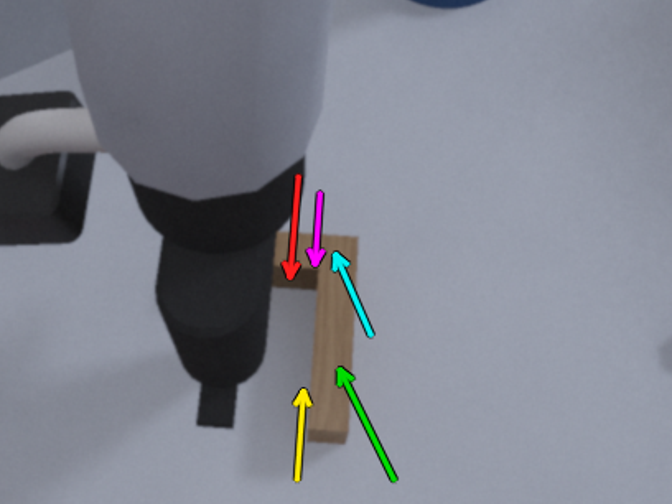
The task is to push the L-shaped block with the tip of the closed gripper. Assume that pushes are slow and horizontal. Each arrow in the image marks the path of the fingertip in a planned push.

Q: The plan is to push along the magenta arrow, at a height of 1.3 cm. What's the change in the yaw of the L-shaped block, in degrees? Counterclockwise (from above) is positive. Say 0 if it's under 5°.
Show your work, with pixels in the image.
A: The push goes from [320, 193] to [315, 264].
In the image, it goes mostly down.
The center of mass is at [310, 310].
The push's line passes through the center of mass.
Pushing down, through the center of mass, slides it with almost no turn.
Answer: 0
